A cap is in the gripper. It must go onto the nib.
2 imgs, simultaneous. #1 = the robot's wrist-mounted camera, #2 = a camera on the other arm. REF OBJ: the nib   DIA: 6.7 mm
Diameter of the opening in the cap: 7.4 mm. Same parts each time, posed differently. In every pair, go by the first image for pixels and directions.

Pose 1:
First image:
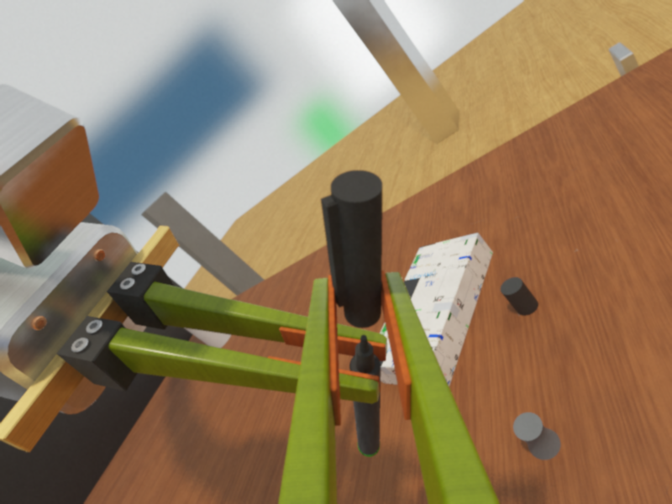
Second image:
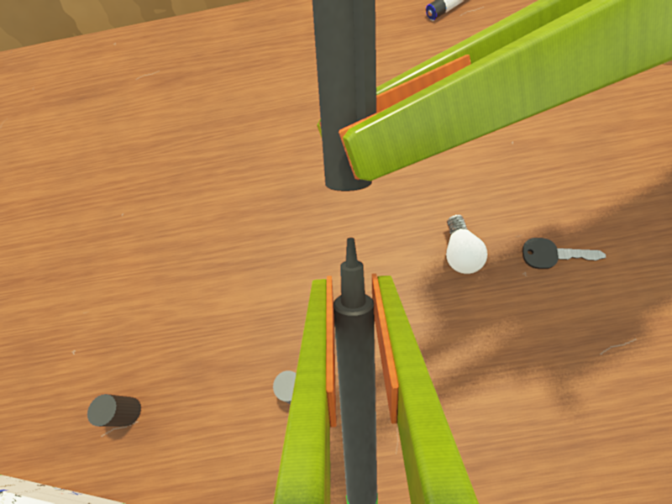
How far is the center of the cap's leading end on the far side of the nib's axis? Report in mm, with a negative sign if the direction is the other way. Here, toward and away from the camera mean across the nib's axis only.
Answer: -0.1
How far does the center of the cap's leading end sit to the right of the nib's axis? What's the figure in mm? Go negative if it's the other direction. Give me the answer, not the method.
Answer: 0.0
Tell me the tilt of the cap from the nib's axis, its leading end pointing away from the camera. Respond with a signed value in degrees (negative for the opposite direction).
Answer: 0
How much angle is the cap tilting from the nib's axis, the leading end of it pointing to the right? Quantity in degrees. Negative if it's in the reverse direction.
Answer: 0

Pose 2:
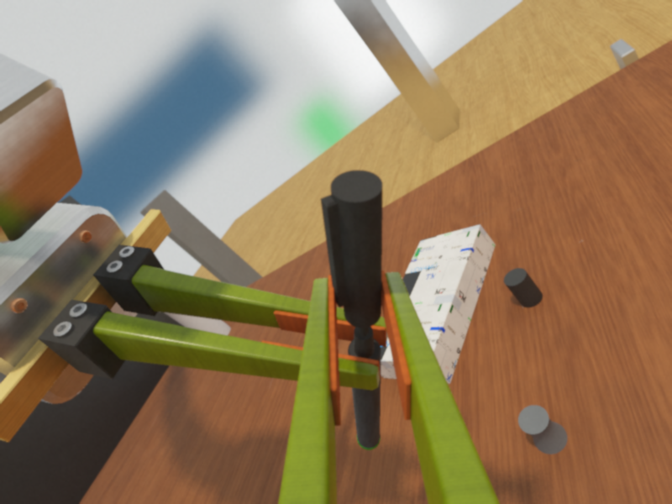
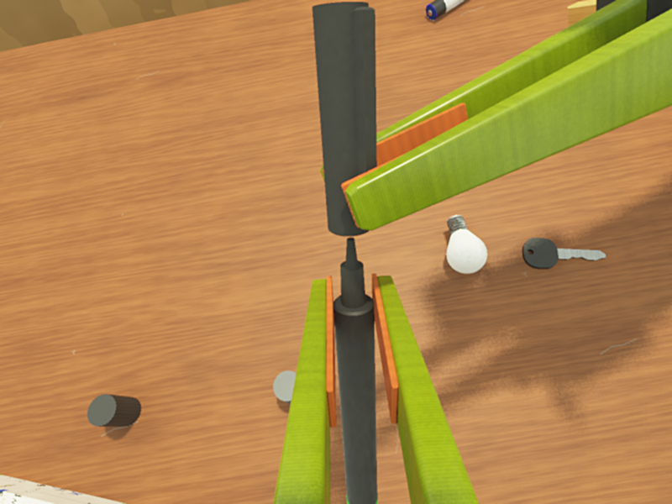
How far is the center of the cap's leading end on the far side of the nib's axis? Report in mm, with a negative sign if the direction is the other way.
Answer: 0.0
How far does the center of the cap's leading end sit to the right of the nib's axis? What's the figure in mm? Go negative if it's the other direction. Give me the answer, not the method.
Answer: 0.0
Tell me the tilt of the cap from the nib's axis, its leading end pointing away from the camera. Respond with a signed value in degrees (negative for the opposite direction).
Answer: 0
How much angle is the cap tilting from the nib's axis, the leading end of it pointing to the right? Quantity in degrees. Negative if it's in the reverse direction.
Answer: 0

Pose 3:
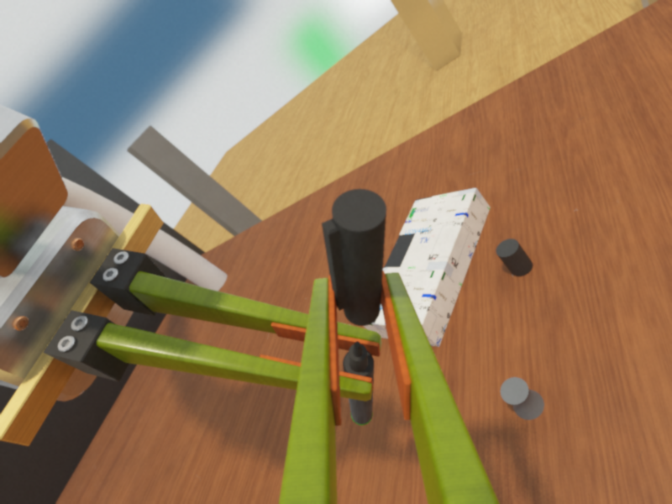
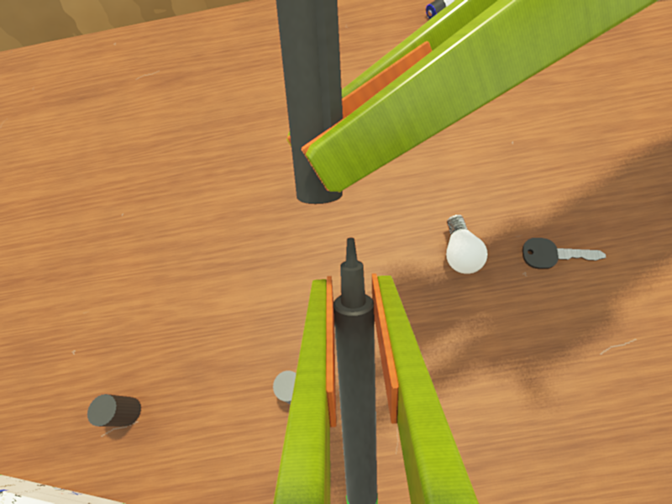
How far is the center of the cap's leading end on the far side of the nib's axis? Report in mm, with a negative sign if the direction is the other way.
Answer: 6.6
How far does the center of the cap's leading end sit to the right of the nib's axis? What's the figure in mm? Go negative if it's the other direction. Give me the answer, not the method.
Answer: 1.9
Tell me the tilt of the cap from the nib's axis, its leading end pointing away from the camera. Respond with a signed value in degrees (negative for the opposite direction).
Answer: 0
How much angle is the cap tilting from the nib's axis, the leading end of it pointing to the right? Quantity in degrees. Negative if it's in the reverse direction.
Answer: 0

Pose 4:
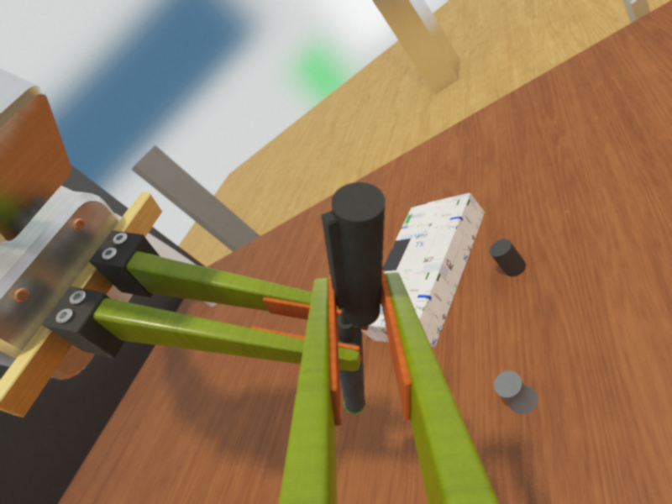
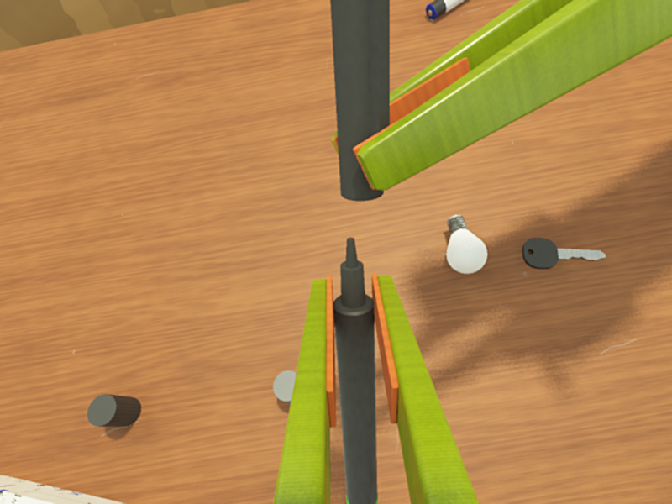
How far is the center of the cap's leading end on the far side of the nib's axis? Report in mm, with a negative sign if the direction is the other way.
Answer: -5.5
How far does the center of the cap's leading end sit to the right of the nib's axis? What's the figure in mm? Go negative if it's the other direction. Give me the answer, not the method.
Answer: 5.6
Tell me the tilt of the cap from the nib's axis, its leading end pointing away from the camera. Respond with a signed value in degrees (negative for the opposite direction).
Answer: 0
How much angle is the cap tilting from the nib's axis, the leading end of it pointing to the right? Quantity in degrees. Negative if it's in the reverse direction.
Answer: 0
